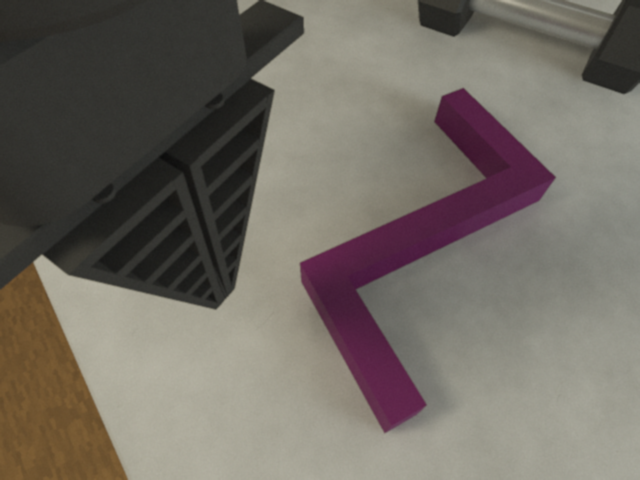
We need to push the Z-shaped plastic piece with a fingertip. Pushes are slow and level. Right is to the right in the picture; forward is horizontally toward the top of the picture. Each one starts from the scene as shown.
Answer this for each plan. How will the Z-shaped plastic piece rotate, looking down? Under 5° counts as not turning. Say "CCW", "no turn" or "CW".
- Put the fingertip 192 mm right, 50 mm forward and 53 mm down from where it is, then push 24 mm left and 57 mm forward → CCW
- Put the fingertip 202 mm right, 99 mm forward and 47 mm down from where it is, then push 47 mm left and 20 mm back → no turn
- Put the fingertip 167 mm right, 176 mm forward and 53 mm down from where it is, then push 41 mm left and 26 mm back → CCW
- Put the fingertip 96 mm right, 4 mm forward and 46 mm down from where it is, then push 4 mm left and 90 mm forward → CW
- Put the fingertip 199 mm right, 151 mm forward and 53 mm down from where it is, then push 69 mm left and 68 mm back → no turn
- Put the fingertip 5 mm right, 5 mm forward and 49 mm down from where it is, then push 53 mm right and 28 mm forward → no turn
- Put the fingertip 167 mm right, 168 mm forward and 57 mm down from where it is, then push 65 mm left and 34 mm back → CCW
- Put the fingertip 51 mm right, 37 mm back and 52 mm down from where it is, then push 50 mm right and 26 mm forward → CCW
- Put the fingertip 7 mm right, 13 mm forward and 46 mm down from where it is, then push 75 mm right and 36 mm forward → no turn
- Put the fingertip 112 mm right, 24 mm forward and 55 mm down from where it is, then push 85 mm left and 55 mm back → CW
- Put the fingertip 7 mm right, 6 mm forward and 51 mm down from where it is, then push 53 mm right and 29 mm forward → no turn
